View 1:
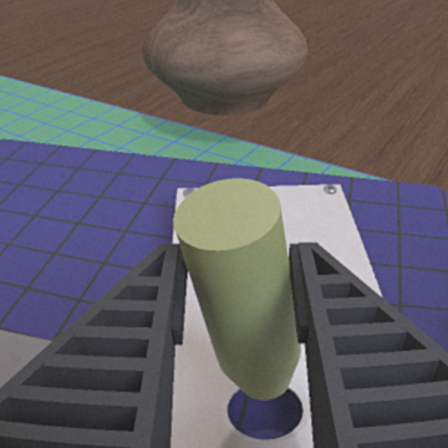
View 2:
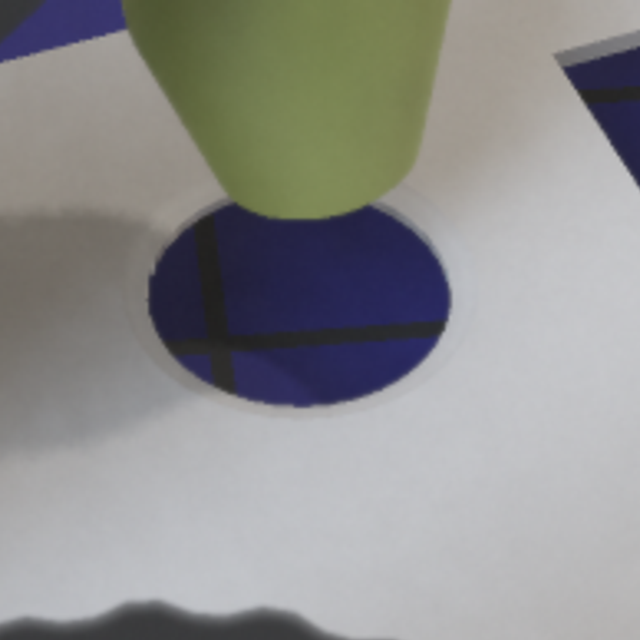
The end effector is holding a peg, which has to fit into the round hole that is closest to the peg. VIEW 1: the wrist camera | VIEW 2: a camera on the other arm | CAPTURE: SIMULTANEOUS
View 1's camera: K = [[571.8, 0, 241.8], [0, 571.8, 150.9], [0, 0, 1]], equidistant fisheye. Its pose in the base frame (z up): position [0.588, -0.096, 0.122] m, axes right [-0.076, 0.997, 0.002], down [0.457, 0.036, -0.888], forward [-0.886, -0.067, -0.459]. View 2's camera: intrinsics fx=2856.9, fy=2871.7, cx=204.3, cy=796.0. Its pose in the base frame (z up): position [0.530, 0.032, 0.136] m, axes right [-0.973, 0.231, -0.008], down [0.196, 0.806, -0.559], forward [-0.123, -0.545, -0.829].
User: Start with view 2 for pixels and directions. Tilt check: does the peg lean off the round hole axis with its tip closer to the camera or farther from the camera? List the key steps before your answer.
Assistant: Tip at [318, 152]
10 mm back along its center line: [294, 18]
If it were straight, that would be at [322, 28]
The difference has a component of 11.9 px farther from the camera
At about 11.25 px/mm, that's 11.9 / 11.25 = 1.1 mm
Its rear end leans asin(1.1 / 10) = 6° that way, so its tip points closer to the camera
Answer: Closer
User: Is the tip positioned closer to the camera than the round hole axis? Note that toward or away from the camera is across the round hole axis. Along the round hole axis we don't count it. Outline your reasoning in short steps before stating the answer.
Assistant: View 2: tip at [318, 152], round hole at [299, 283]
View 1: tip at [265, 378], round hole at [265, 407]
Let g be the gap along the axis, d the offset away from view 2's camera, and s the offset to the right in view 2
s ≈ 0.9 mm
In view 2 it looks 8.2 mm out along the axis: 0.7 g + 0.72 d = 8.2
In view 1 it looks -0.3 mm across the axis (right is positive): -0.96 d + 0.28 s = -0.3
Solving: g = 11.1 mm, d = 0.6 mm
Answer: No
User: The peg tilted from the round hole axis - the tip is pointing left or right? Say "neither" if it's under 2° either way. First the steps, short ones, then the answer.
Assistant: Tip at [318, 152]
10 mm back along its center line: [294, 18]
If it were straight, that would be at [322, 28]
The difference has a component of 27.6 px left
At about 16.5 px/mm, that's 27.6 / 16.5 = 1.7 mm
Its rear end leans asin(1.7 / 10) = 10° that way, so its tip points right
Answer: Right
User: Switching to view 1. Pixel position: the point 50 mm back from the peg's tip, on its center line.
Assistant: [232, 237]
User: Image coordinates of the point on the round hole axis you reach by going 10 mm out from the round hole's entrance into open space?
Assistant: [266, 384]
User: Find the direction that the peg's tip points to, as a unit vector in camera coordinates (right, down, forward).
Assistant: [0.16, 0.82, 0.56]
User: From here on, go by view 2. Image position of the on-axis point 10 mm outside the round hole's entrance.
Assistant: [302, 172]
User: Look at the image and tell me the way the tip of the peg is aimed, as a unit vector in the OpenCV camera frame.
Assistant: [0.17, 0.64, 0.75]
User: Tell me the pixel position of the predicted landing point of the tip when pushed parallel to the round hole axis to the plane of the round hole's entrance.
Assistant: [314, 277]
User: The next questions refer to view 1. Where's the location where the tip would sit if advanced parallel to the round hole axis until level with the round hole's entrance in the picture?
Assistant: [264, 404]
